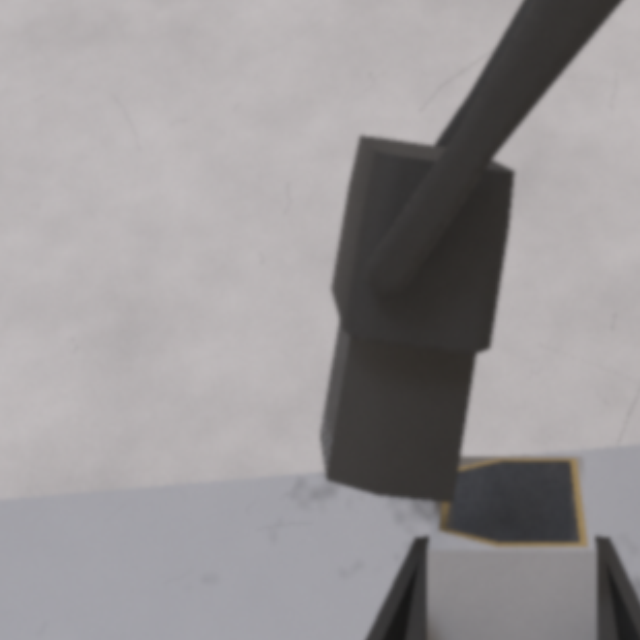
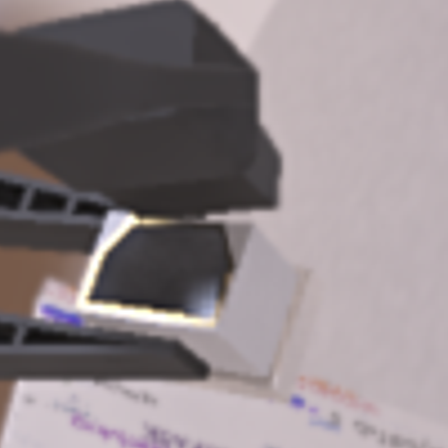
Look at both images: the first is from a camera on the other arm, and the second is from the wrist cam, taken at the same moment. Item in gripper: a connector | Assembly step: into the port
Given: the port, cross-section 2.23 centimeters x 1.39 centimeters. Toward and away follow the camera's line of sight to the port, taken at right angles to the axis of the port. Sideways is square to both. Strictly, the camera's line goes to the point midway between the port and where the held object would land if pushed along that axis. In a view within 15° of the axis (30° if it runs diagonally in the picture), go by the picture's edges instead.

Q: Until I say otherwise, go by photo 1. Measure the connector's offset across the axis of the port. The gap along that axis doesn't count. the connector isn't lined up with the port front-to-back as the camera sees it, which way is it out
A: back, away from the camera
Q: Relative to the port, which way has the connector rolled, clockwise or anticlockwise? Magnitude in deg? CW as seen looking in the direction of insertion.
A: Anticlockwise, 11.1°
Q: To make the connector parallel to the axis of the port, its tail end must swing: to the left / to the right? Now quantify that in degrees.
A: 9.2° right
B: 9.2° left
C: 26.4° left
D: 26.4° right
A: B
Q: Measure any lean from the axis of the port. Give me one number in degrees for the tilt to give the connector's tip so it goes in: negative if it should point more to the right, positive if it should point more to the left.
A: -9.2°
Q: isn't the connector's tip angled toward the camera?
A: yes
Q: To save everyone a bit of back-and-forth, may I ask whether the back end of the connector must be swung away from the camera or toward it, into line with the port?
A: Toward
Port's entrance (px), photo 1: (512, 499)
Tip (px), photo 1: (381, 464)
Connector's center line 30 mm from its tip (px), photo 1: (424, 199)
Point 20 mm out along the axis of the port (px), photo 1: (512, 315)
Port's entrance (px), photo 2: (160, 268)
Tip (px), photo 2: (211, 172)
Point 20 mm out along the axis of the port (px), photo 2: (89, 201)
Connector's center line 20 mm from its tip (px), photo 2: (148, 118)
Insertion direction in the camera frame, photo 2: [0.49, 0.50, 0.71]
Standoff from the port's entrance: 2 mm
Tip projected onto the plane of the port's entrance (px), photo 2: (218, 179)
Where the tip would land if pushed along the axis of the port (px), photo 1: (381, 483)
